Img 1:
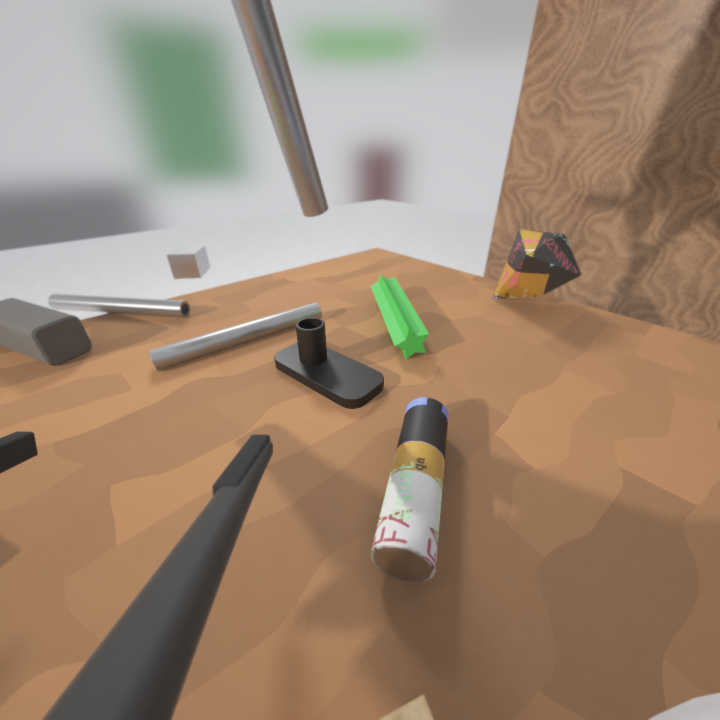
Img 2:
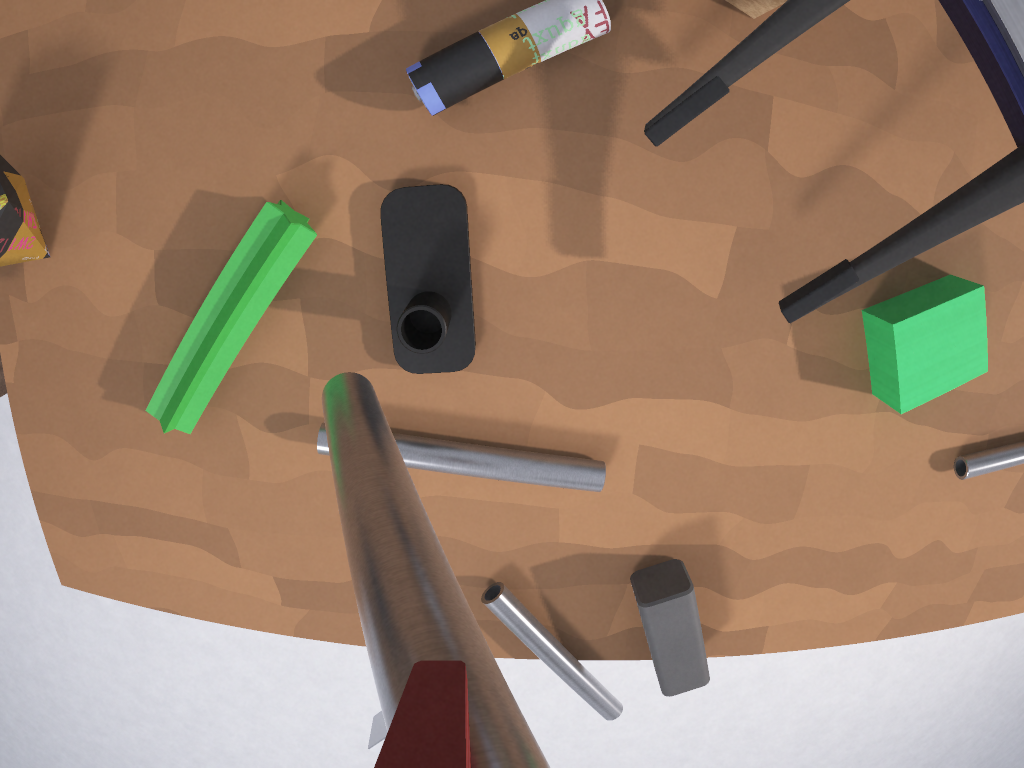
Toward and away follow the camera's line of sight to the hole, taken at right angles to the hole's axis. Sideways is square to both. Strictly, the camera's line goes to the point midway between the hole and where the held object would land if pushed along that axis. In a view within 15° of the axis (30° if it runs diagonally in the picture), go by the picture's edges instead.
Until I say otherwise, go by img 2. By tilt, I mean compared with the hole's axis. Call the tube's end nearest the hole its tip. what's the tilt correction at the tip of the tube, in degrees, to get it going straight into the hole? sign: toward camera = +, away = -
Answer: +11°
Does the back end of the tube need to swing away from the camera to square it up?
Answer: Yes
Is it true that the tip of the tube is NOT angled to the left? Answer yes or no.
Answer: no
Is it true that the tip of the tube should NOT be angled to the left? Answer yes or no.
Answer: yes
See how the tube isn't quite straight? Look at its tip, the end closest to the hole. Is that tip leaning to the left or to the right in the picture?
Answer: Left
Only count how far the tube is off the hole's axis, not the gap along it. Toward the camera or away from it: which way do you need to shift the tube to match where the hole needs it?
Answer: Toward
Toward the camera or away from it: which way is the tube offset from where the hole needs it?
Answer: Away
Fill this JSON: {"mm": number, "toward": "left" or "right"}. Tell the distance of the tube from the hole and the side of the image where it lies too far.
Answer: {"mm": 8.2, "toward": "left"}
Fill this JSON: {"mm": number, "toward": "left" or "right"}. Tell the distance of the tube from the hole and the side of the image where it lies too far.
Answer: {"mm": 8.2, "toward": "left"}
